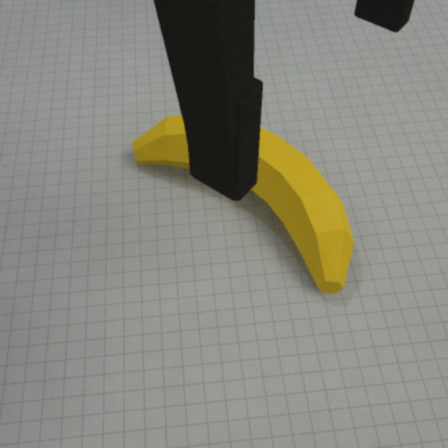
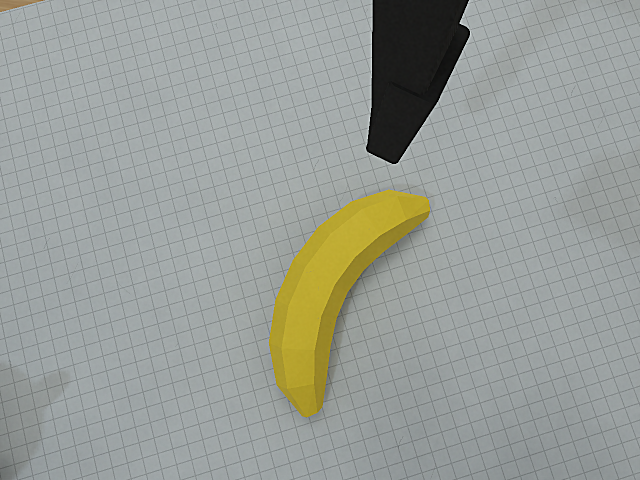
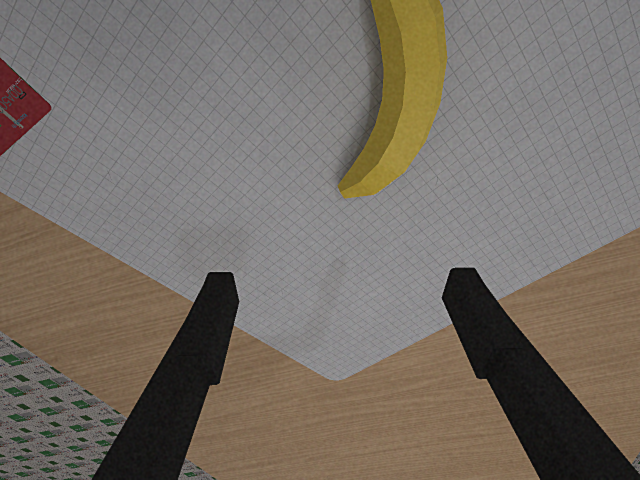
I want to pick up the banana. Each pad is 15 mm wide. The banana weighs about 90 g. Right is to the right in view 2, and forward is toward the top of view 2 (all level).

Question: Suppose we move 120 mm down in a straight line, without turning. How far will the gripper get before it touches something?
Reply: About 96 mm
